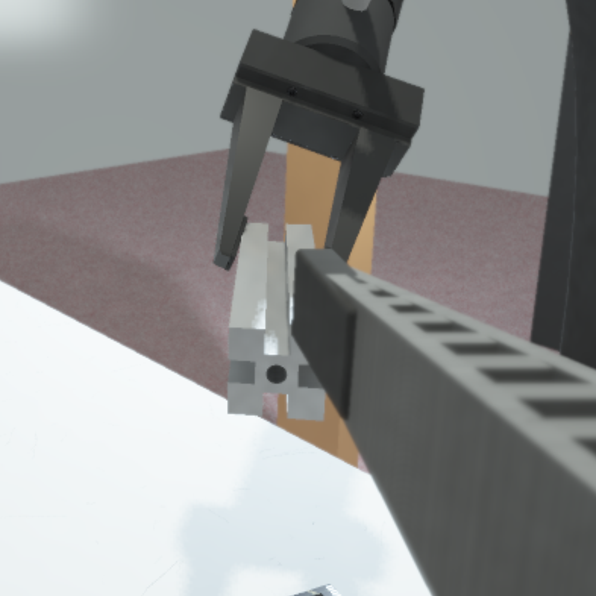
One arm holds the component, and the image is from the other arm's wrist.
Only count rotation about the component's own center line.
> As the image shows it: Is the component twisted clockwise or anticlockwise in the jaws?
Anticlockwise
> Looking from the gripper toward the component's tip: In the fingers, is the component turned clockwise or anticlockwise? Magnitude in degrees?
20 deg clockwise
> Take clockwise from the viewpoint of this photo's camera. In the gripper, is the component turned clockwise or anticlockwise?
Anticlockwise
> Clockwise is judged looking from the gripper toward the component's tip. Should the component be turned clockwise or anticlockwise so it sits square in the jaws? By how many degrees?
20 deg anticlockwise
